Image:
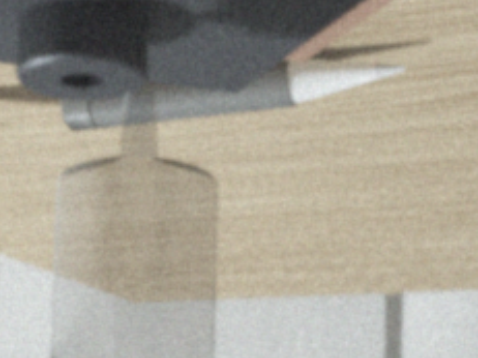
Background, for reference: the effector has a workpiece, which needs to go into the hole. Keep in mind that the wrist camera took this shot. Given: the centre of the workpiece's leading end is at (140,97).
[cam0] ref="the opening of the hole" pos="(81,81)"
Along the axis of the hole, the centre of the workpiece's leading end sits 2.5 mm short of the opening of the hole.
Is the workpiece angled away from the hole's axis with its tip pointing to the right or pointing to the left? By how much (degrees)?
Right, 1°
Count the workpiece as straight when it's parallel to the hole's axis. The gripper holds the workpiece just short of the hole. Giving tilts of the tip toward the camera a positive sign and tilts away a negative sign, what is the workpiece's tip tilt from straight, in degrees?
-6°
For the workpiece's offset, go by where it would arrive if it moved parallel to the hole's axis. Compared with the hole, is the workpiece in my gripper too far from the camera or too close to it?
It's too close to the camera.
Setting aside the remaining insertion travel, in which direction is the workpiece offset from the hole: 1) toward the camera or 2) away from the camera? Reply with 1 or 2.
1
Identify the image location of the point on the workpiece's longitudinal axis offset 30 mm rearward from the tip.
(133,330)
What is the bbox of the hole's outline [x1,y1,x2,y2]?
[59, 73, 104, 88]
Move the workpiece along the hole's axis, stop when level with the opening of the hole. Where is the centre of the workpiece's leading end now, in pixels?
(140,77)
